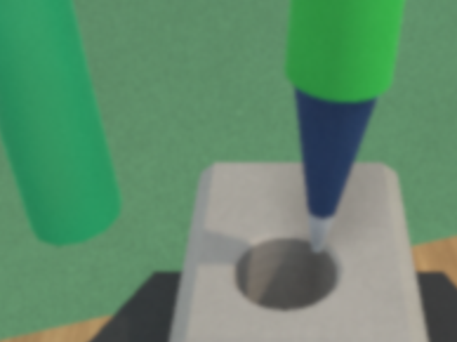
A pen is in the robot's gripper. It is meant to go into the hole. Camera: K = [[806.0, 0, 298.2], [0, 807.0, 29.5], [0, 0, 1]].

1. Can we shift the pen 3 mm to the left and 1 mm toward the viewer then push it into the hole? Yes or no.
No. Tilt the pen's back end 5 deg to the left, pivoting on its leading end. Then make that move, and slide it straight in.
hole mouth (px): [285, 268]
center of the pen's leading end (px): [316, 249]
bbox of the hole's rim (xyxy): [233, 234, 337, 306]
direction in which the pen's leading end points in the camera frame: [-0.08, 0.89, 0.46]
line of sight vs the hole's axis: 48 deg
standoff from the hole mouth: 2 mm
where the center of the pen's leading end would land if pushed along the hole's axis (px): [316, 261]
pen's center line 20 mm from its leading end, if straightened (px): [319, 64]
